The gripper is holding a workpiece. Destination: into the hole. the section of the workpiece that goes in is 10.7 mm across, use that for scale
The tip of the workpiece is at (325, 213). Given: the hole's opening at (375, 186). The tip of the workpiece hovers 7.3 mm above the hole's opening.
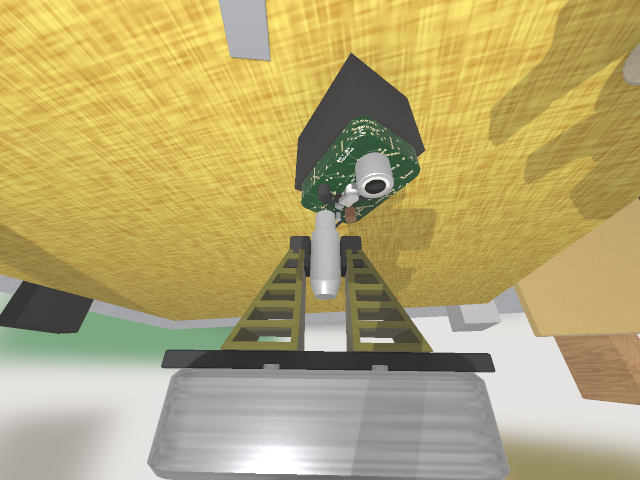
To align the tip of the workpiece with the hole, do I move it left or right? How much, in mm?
27 mm right
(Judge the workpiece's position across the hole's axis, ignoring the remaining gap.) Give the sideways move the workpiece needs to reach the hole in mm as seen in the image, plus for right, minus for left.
+27 mm
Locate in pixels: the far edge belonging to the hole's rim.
(374, 193)
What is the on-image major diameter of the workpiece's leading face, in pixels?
13
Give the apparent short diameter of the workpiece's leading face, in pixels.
8
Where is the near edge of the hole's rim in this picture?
(375, 179)
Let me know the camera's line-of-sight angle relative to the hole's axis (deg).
48
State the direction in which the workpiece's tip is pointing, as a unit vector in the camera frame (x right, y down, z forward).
[0.01, -0.87, 0.49]
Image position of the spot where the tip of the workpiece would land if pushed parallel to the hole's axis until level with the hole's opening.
(325, 203)
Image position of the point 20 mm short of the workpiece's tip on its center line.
(325, 245)
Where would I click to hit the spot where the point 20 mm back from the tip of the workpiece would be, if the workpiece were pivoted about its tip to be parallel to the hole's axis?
(325, 245)
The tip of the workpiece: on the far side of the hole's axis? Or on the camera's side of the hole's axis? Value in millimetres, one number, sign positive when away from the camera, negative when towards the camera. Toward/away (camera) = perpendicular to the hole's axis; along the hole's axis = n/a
9
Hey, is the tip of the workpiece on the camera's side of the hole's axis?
No
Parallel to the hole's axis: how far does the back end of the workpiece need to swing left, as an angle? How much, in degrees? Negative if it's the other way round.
-1
